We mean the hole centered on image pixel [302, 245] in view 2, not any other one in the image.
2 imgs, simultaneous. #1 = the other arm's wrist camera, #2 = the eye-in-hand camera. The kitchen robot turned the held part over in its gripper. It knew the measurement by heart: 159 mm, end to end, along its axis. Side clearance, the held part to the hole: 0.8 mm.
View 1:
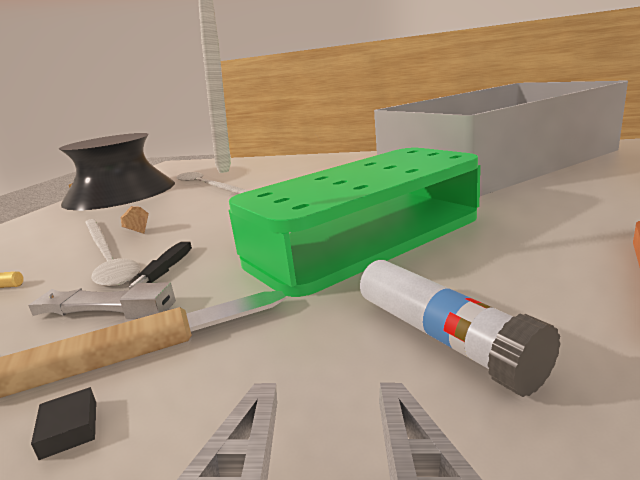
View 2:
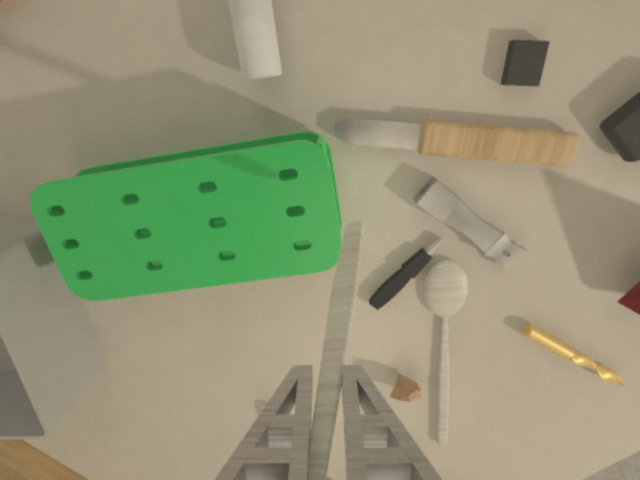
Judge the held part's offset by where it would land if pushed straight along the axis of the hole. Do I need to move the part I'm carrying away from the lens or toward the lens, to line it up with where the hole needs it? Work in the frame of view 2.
I need to move it away from the lens.
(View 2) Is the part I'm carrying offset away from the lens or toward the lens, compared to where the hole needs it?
It's offset toward the lens.
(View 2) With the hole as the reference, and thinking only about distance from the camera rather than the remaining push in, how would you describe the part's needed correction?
Further from the camera
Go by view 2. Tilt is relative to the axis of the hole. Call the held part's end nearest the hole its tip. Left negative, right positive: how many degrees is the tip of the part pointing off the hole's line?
5°
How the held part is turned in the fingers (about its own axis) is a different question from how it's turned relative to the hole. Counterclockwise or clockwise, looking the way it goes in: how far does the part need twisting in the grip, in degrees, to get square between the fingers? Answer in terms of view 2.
clockwise, 14 degrees
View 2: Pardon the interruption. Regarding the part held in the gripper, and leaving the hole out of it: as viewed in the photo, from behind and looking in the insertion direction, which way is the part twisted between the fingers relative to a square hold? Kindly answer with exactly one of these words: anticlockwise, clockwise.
anticlockwise
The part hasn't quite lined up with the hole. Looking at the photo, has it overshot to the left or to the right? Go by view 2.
It has overshot to the right.
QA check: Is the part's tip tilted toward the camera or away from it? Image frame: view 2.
The tip is tilted 2° toward the camera.
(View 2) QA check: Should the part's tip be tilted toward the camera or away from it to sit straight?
The tip should be tilted 2° away from the camera.
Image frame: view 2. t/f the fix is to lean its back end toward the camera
true
